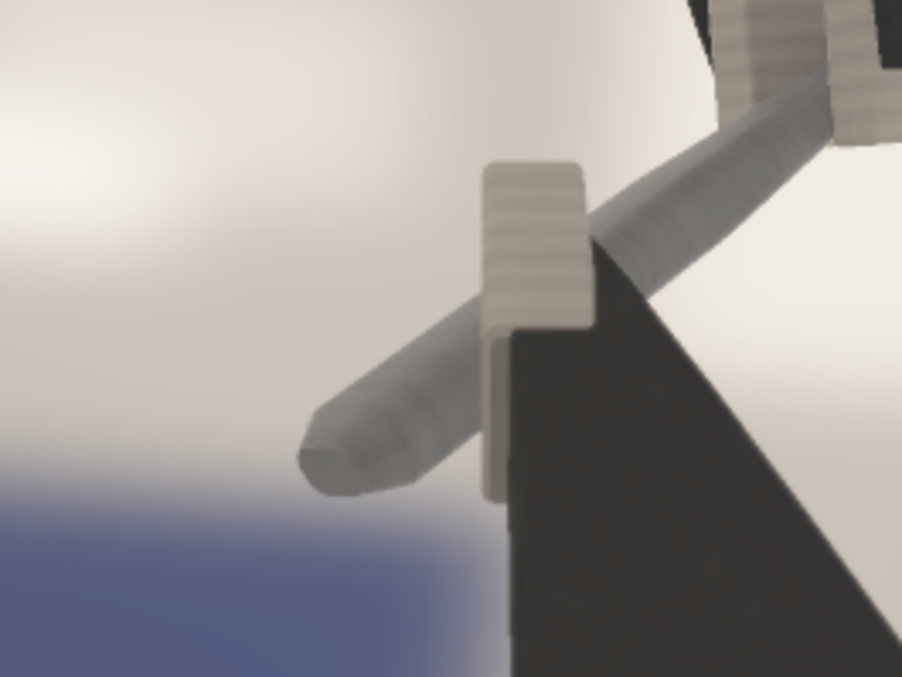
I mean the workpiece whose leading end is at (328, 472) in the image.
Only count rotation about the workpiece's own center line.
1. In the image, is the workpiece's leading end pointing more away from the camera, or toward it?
toward
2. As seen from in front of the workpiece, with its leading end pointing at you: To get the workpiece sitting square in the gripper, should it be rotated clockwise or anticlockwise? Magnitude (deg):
clockwise, 4°
